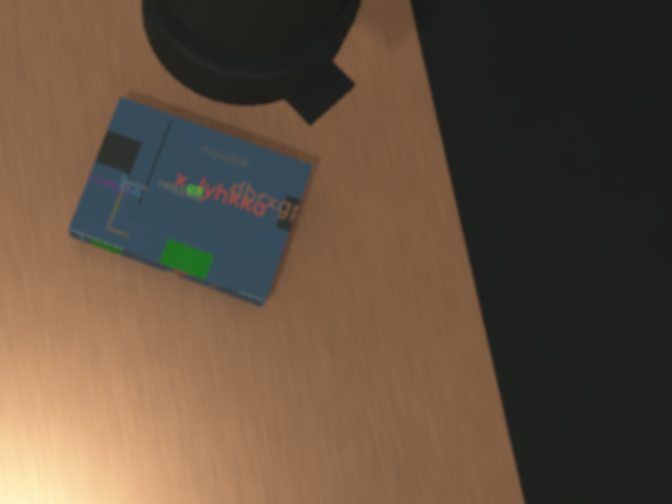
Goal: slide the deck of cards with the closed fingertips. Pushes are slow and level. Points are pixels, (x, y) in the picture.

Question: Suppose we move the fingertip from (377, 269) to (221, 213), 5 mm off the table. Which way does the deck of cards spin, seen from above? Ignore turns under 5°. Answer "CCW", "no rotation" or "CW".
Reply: no rotation
